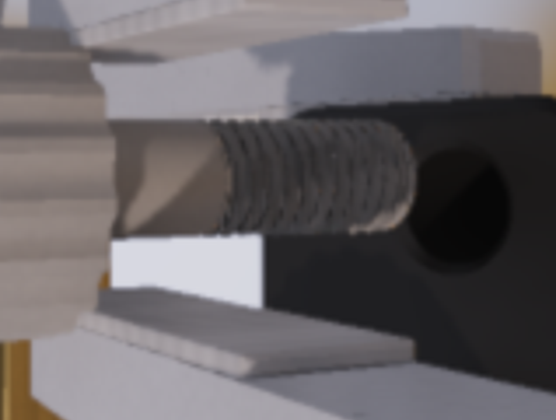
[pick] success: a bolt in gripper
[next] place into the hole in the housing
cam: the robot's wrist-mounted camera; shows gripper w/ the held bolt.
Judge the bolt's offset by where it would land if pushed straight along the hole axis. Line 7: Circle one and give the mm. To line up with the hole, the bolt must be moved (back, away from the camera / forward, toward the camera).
Forward, toward the camera, 2 mm
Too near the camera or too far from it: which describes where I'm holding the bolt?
Too far from it.
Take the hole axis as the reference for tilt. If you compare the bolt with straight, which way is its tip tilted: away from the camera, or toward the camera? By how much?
Toward the camera, 15 degrees
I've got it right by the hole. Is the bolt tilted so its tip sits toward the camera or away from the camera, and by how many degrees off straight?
Tip toward the camera, 15°
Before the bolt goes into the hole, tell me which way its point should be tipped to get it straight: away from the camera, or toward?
Away
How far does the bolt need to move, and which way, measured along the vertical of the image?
3 mm toward the bottom
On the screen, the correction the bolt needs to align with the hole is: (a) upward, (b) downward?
(b) downward
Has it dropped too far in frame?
No
